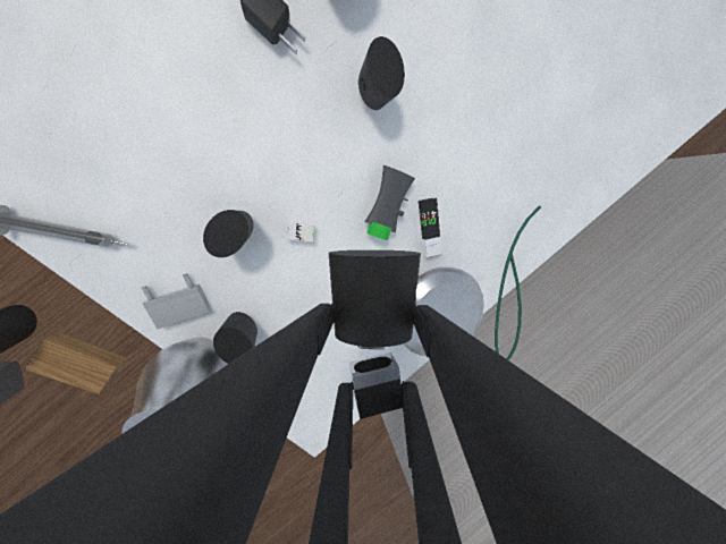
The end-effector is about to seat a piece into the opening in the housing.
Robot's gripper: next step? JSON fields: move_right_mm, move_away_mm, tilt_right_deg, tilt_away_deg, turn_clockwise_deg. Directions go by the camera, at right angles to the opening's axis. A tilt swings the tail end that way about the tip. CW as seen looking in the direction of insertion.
{"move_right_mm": -1.5, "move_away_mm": 1.2, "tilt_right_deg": -9, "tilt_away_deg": -3, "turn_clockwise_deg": -13}

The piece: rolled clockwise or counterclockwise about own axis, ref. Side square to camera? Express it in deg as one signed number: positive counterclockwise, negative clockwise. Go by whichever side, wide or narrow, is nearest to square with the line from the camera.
0

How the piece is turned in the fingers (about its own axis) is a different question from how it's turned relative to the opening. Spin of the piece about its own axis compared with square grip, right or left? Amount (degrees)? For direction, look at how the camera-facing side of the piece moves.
0 degrees

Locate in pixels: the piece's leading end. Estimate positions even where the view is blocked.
(373, 346)

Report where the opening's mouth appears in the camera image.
(372, 364)

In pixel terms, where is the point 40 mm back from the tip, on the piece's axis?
(374, 266)

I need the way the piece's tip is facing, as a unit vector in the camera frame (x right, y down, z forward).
[0.00, 0.99, 0.17]

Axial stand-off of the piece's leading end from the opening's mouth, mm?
10.6 mm

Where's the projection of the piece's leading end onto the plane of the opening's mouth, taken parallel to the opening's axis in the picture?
(376, 364)

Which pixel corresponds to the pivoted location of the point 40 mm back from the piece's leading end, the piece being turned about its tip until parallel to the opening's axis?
(361, 268)
